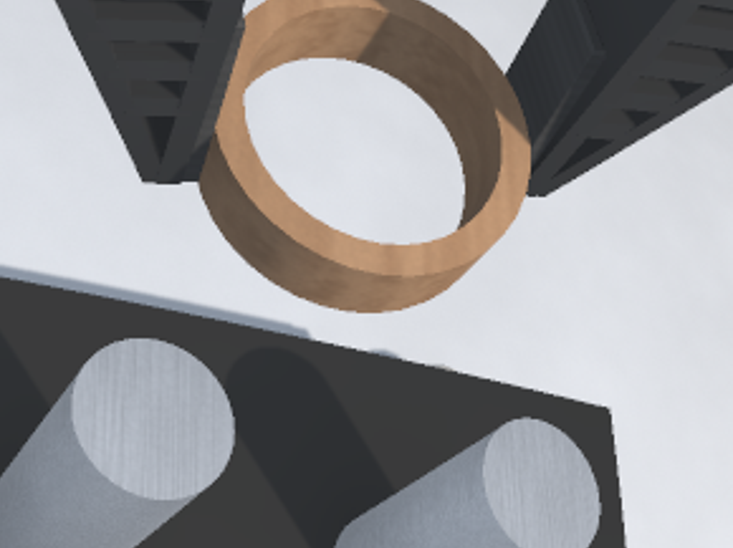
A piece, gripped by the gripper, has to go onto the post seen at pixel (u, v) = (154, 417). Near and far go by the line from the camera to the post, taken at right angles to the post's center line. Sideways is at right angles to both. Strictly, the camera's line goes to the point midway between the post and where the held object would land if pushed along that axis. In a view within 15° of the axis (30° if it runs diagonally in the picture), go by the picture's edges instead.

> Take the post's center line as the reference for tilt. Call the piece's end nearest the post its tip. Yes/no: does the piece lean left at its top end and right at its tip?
yes
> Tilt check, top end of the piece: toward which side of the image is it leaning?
Left
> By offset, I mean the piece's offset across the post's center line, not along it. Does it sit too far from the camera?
Yes.
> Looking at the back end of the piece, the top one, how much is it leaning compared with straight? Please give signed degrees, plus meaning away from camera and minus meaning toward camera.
-13°
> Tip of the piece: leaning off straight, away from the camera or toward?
Away
